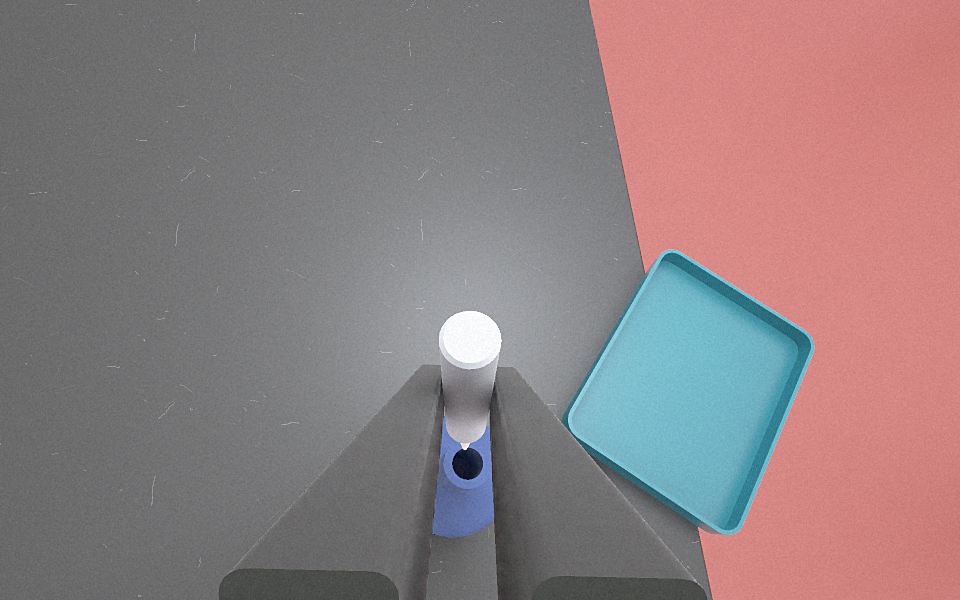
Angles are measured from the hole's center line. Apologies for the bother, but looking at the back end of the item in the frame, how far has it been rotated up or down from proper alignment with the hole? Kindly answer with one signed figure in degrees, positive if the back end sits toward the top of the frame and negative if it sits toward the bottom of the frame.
+5°

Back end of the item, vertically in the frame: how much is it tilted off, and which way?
5°, up

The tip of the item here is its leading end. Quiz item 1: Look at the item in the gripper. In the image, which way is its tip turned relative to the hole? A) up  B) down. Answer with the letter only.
B

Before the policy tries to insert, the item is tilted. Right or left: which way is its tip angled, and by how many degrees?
Right, 6 degrees

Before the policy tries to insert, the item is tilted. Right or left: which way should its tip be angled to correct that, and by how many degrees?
Left, 6 degrees

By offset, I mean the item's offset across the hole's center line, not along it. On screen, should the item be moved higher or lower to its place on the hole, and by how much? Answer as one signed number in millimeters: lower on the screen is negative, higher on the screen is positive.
-5.3 mm

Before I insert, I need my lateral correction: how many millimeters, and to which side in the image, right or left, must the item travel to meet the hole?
1.9 mm, right

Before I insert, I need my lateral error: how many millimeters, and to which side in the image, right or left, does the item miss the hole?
1.9 mm, left

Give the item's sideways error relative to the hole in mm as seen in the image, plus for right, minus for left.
-1.9 mm
